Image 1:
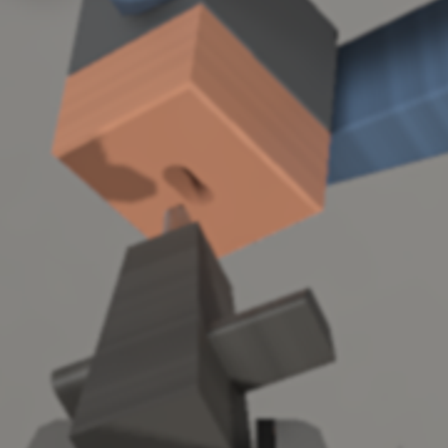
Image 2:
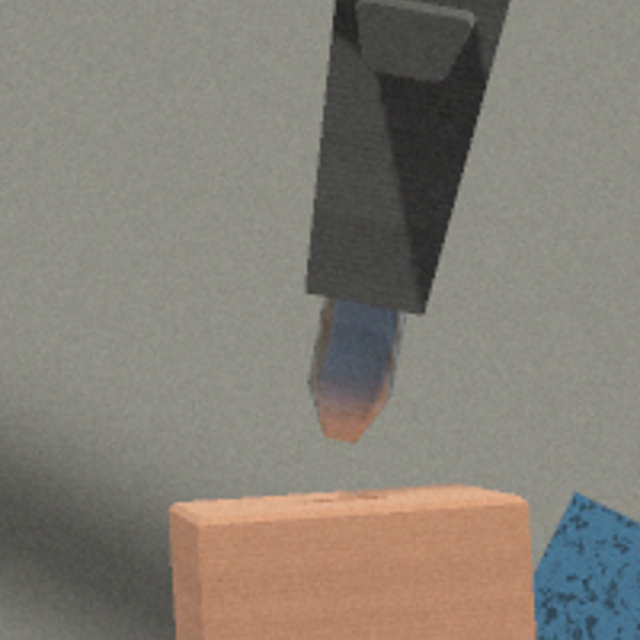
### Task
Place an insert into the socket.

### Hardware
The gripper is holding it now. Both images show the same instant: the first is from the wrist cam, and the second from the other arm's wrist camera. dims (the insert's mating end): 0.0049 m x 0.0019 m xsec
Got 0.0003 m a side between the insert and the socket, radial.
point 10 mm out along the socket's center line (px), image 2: [329, 328]
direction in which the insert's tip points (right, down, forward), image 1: [0.02, -0.58, 0.81]
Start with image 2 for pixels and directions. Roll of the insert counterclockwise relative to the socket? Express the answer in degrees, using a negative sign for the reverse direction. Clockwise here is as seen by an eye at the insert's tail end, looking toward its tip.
-13
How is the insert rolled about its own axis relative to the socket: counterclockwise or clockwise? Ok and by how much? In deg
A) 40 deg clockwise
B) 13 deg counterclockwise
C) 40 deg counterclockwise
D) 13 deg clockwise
D
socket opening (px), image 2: [339, 499]
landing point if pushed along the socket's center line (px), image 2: [343, 499]
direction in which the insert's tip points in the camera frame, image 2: [-0.17, 0.96, 0.24]
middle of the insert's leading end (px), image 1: [183, 213]
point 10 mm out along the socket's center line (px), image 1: [175, 273]
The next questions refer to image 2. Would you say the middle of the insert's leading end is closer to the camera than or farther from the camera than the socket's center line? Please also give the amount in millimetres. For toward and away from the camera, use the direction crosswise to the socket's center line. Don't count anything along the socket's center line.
0.1 mm closer
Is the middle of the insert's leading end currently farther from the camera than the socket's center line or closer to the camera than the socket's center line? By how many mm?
0.1 mm closer
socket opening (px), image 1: [188, 185]
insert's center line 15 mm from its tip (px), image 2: [387, 186]
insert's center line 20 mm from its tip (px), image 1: [174, 343]
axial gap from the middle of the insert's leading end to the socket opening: 3.5 mm
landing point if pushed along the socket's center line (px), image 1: [188, 183]
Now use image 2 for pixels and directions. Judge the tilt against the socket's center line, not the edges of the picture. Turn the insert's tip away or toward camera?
toward
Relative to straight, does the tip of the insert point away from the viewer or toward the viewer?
away
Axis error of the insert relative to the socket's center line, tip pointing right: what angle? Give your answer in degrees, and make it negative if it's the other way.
-14
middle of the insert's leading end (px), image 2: [339, 438]
